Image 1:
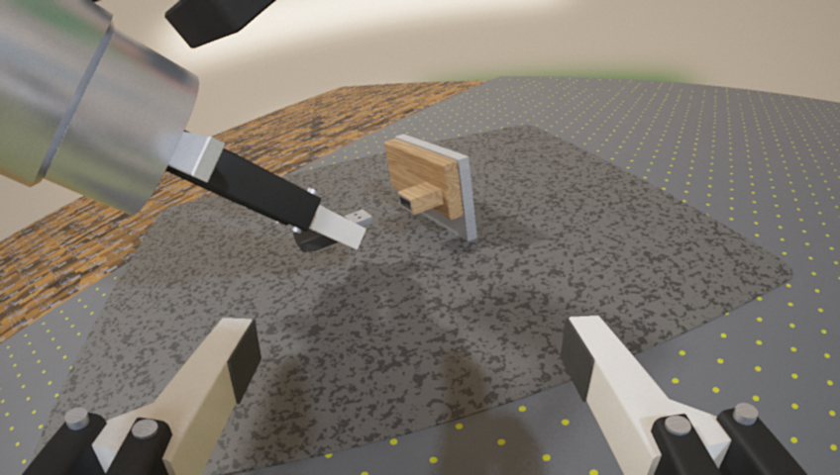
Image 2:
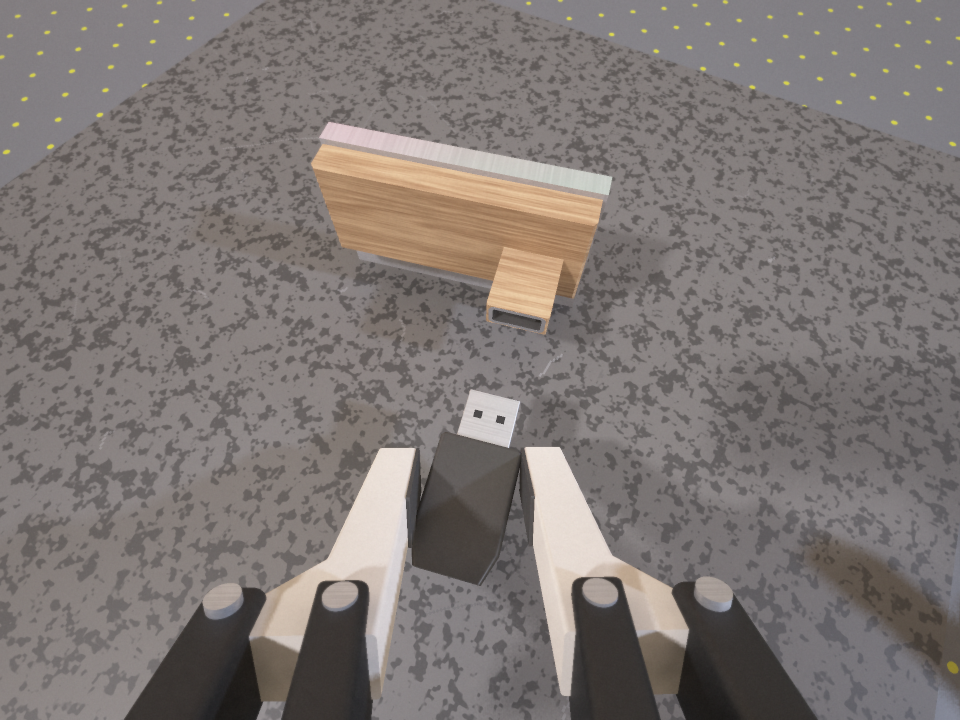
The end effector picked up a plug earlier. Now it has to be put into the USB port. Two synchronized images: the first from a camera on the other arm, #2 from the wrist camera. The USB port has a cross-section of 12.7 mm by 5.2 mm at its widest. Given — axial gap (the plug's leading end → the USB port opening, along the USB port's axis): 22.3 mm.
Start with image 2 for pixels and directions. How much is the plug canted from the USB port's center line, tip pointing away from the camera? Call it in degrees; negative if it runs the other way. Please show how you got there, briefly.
If it were straight, the plug would be seen about 68° from end-on
It's seen about 68° from end-on
Its back end leans 68 - 68 = 0°
=> 0
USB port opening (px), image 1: [405, 203]
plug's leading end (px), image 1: [368, 216]
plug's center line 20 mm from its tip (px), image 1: [333, 229]
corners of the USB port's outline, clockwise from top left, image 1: [399, 195], [410, 201], [411, 210], [400, 204]
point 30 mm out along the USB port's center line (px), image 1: [355, 221]
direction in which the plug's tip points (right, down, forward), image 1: [0.86, -0.34, 0.38]
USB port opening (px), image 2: [516, 320]
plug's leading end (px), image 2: [495, 398]
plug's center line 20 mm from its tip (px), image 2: [472, 480]
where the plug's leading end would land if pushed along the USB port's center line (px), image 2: [516, 319]
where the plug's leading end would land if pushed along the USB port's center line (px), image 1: [405, 202]
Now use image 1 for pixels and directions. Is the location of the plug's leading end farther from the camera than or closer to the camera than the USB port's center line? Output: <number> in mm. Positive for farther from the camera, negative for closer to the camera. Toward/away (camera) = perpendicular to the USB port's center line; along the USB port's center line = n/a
0.0
